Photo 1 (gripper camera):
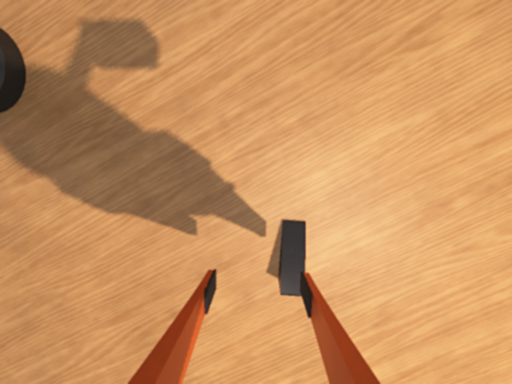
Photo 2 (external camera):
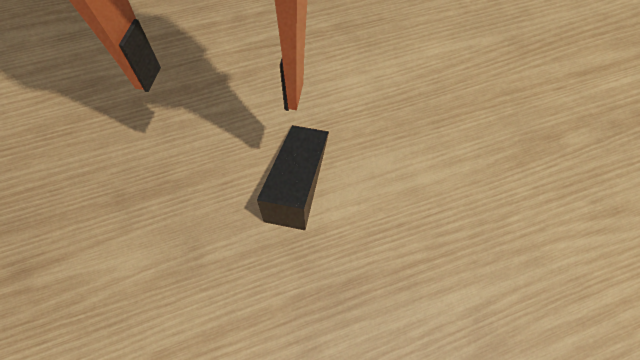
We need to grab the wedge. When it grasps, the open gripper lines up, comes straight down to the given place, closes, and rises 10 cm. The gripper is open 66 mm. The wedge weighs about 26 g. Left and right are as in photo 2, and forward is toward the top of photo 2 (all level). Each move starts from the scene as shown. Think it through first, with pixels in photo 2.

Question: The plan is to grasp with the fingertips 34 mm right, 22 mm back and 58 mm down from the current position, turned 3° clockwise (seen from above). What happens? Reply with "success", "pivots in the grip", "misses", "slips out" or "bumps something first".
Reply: Open fingertips: (241, 176) and (350, 197)
Their height above the table: 7 mm
Way in: clear.
The fingers overlap it by 17 mm from their tips.
Width at the pads: 24 mm
Once gripped, the pads press on it head-on.
Weight: about 26 g
Center of mass: (293, 180), 3 mm horizontally from the middle of where it's gripped
The pads can hold that.
Answer: success

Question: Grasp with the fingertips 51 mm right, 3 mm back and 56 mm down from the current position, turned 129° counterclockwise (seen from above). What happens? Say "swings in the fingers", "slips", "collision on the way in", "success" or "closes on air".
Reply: Open fingertips: (298, 119) and (353, 199)
Their height above the table: 10 mm
Way in: clear.
The fingers overlap it by 6 mm from their tips.
They meet a corner or a slope.
That's too steep for friction to hold.
Answer: slips

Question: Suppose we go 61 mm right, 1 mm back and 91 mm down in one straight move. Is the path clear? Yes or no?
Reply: Path of the gripper's tip: (220, 88) to (337, 182)
Height above the table: 65 mm to -26 mm
After 80 mm, a finger hits the table at (367, 159).
Answer: No

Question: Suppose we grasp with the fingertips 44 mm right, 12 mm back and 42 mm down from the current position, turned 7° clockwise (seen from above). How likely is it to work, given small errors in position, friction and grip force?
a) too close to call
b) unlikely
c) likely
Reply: Open fingertips: (256, 143) and (368, 171)
Their height above the table: 23 mm
Way in: clear.
Between the pads: nothing. They close 4 mm short of it.
Answer: b

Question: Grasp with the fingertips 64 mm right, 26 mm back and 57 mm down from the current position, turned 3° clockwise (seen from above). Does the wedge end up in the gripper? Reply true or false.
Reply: Open fingertips: (291, 181) and (403, 203)
Their height above the table: 8 mm
Way in: a finger hits the wedge at (286, 180).
Answer: false

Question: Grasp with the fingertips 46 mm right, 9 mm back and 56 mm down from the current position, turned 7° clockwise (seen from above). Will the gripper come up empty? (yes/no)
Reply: Open fingertips: (264, 151) and (369, 179)
Their height above the table: 9 mm
Way in: clear.
The fingers overlap it by 9 mm from their tips.
Width at the pads: 26 mm
Once gripped, the pads press on it head-on.
Weight: about 26 g
Center of mass: (293, 180), 13 mm horizontally from the middle of where it's gripped
The pads can hold that.
Answer: no
